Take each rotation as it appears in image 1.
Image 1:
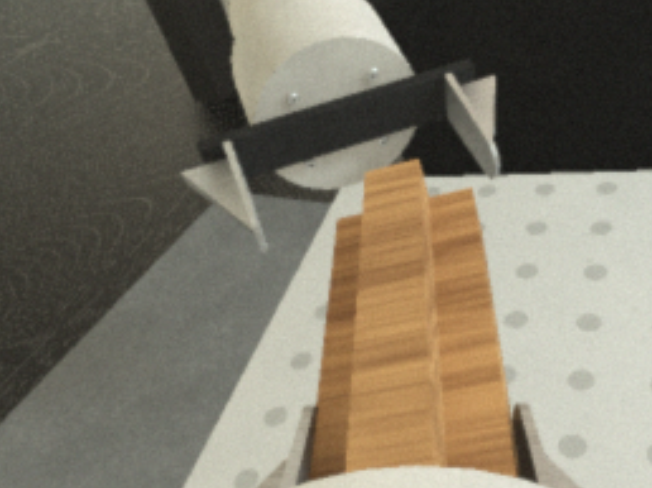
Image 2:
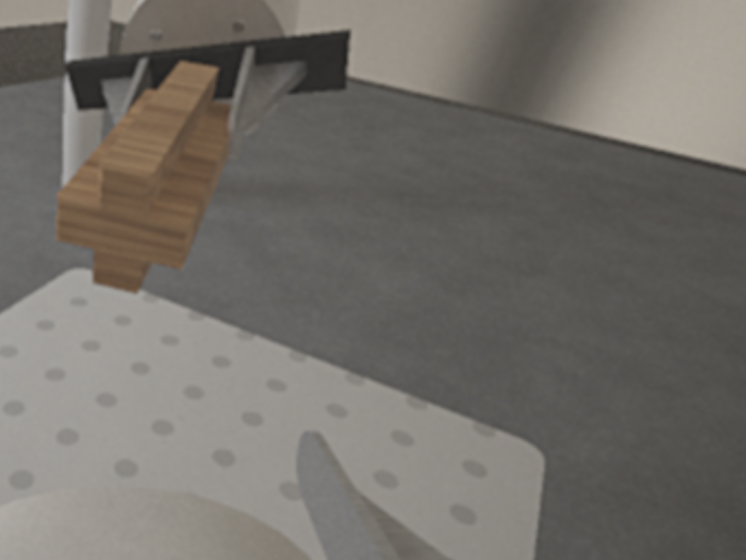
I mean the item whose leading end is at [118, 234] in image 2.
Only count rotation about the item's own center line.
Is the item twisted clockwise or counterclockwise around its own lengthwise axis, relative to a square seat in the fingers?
Counterclockwise
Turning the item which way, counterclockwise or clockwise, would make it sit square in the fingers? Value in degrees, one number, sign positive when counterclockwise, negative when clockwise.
-14.2
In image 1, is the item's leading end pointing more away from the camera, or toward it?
Away
